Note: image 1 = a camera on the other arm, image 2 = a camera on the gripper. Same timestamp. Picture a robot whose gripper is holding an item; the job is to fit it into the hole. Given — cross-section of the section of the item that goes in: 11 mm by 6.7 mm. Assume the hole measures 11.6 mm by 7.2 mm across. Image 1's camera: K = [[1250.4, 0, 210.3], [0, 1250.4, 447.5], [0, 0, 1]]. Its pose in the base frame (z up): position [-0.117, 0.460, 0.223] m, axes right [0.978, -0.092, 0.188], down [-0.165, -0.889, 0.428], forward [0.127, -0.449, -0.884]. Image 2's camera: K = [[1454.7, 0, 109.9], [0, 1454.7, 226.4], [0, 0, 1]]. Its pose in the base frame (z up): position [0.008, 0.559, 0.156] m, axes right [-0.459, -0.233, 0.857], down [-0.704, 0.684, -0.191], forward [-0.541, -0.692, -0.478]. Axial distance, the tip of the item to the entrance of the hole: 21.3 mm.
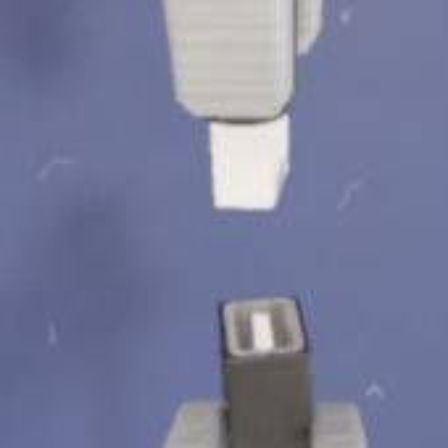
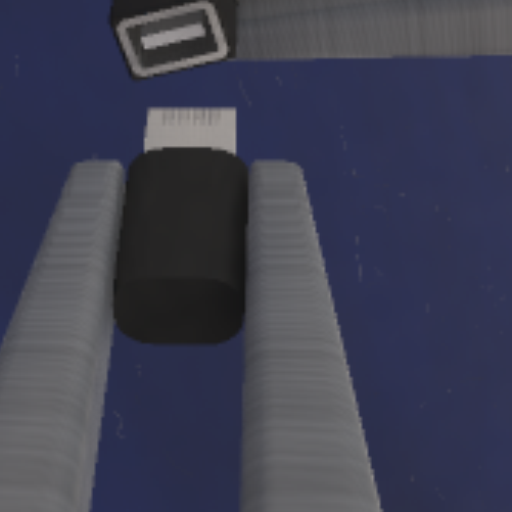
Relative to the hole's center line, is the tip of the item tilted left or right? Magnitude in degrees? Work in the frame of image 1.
0.0 degrees
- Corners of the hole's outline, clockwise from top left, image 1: x=232, y=306, x=285, y=302, x=294, y=346, x=238, y=351

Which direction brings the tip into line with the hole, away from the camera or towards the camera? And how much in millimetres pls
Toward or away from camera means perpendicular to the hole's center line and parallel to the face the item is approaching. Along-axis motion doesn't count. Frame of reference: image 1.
Away, 3.8 mm
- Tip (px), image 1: x=252, y=188

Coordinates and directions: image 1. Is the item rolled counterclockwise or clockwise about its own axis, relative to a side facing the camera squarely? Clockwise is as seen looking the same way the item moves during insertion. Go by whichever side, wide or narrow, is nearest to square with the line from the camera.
Clockwise
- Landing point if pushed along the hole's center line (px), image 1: x=259, y=341

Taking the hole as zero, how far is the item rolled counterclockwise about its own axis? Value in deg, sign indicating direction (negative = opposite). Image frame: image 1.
-15.3

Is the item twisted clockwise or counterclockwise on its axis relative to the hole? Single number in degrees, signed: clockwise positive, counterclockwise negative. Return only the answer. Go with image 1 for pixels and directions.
15.3
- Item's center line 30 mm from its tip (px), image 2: x=180, y=288

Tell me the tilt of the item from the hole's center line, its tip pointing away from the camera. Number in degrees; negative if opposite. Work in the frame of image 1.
0.0
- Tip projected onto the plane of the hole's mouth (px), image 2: x=200, y=37
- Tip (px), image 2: x=192, y=128
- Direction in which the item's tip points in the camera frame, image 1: [0.06, 0.81, 0.59]
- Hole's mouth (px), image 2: x=172, y=39
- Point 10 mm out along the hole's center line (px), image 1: x=259, y=258

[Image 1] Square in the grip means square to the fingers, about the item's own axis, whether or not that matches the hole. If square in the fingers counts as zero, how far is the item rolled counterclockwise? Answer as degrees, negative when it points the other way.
-0.3
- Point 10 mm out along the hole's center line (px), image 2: x=168, y=80
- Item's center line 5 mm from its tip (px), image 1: x=251, y=148
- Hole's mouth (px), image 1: x=262, y=326
